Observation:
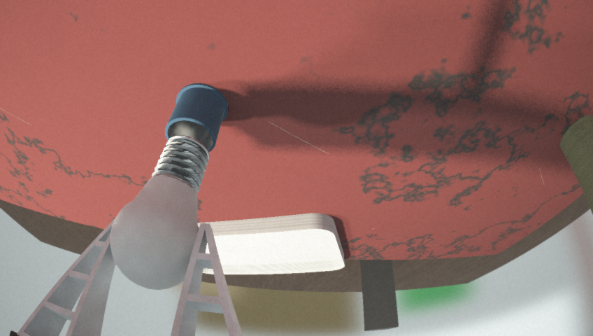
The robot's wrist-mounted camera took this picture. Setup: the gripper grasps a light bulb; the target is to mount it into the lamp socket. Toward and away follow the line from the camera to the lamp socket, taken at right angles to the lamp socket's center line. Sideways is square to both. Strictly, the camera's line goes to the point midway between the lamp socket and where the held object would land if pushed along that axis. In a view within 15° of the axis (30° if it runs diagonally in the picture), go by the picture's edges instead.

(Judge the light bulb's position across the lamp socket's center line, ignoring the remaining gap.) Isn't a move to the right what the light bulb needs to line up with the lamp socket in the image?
No

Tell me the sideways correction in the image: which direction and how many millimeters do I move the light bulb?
Left, 1.5 mm

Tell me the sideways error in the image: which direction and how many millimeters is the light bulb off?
Right, 1.5 mm

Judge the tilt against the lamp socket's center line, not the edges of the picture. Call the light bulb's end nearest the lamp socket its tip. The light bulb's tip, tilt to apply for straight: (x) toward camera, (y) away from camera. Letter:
y

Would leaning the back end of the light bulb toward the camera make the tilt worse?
No

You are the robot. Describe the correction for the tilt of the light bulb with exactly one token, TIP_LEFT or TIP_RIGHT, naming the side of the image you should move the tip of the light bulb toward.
TIP_LEFT

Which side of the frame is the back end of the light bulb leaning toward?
Left
